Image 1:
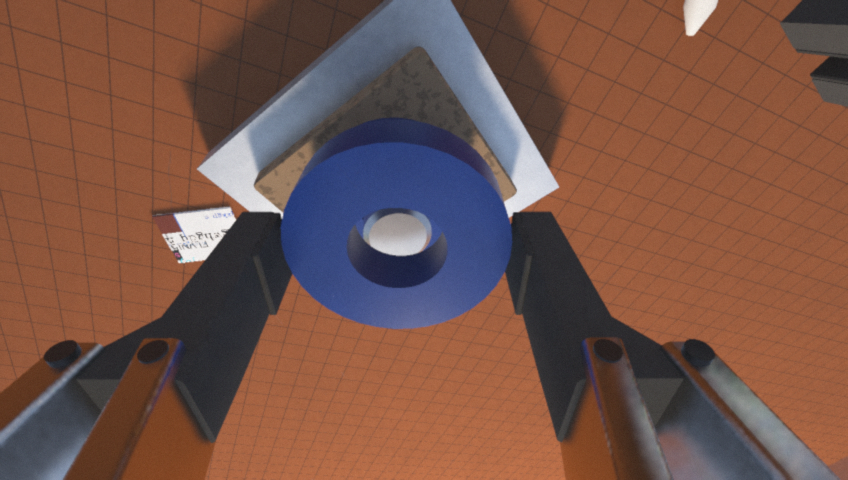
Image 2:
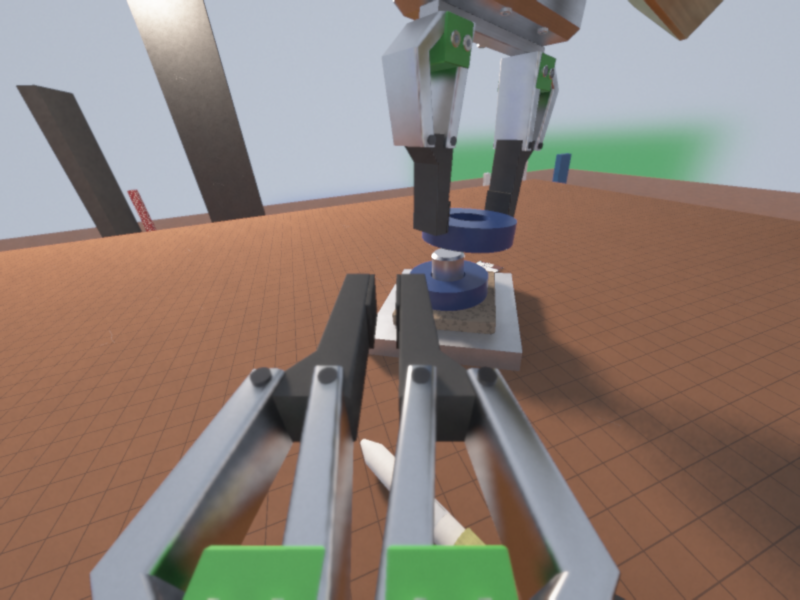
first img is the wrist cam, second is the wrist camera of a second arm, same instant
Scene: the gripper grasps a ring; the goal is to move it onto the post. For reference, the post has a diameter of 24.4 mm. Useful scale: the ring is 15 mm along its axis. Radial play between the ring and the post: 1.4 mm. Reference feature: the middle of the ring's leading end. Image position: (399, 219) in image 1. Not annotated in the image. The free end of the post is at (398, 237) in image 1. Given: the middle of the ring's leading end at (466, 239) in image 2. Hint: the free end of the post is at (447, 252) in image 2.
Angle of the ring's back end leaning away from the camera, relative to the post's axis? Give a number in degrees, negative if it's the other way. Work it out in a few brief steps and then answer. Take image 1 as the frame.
Leading end at (399, 219)
10 mm back along its center line: (398, 239)
If it were straight, that would be at (401, 240)
The difference has a component of 1.1 px closer to the camera
At about 2.82 px/mm, that's 1.1 / 2.82 = 0.4 mm
Its back end leans asin(0.4 / 10) = 2° that way, so its leading end points farther from the camera
Answer: -2
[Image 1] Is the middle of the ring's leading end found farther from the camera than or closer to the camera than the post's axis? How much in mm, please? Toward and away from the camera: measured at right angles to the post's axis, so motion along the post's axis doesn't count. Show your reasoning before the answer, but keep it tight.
Image 1: leading end at (399, 219), post at (398, 237)
Image 2: leading end at (466, 239), post at (447, 252)
Let g be the gap along the axis, d the offset away from image 1's camera, and s the offset to the right in image 1
s ≈ 1.1 mm
In image 1 it looks -5.2 mm out along the axis: 0.61 g + 0.79 d = -5.2
In image 2 it looks 8.8 mm out along the axis: 0.93 g + 0.23 d - 0.27 s = 8.8
Solving: g = 14.1 mm, d = -17.5 mm
Answer: closer, 17.5 mm
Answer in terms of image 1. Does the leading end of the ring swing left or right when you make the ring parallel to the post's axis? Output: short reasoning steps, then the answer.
Leading end at (399, 219)
10 mm back along its center line: (398, 239)
If it were straight, that would be at (401, 240)
The difference has a component of 3.5 px left
At about 3.58 px/mm, that's 3.5 / 3.58 = 1.0 mm
Its back end leans asin(1.0 / 10) = 6° that way, so its leading end points right
Answer: left
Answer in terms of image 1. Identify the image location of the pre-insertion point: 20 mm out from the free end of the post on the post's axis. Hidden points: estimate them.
(401, 276)
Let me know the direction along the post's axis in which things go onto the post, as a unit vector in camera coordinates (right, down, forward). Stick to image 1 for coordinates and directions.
[-0.10, -0.61, 0.79]
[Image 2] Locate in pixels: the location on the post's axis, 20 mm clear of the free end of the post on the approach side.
(447, 226)
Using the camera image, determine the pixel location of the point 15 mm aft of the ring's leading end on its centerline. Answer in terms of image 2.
(469, 217)
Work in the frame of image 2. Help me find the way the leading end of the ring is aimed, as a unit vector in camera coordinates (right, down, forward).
[-0.03, 0.89, 0.45]
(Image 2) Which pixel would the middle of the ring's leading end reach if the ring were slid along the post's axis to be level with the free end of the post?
(465, 258)
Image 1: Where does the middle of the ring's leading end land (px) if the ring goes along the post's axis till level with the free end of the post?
(397, 195)
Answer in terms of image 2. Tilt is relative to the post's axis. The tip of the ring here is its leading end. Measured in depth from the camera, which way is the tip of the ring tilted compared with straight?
Toward the camera
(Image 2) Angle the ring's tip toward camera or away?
away
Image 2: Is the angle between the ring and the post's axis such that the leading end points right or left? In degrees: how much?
left, 5°
